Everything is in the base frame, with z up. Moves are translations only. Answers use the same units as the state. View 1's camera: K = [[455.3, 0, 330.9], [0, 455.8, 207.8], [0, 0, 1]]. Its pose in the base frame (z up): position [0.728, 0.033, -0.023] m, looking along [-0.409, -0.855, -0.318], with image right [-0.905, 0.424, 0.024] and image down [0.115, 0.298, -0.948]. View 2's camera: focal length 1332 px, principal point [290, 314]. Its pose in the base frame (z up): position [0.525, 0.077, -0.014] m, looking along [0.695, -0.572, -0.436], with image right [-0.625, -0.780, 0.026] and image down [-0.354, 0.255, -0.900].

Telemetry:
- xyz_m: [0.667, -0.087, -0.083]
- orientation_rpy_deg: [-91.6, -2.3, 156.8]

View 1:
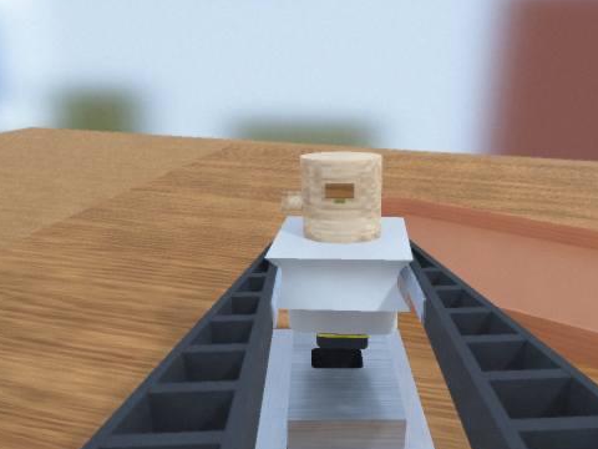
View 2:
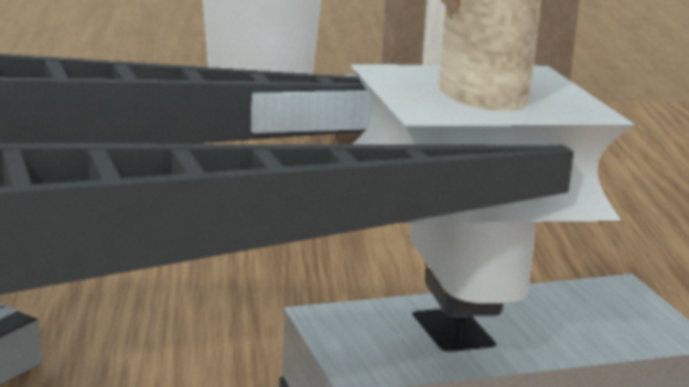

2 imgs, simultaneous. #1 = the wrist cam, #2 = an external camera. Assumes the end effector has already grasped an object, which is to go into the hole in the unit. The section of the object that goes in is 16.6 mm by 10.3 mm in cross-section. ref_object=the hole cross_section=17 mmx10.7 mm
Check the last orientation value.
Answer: [-91.6, -2.3, 156.8]
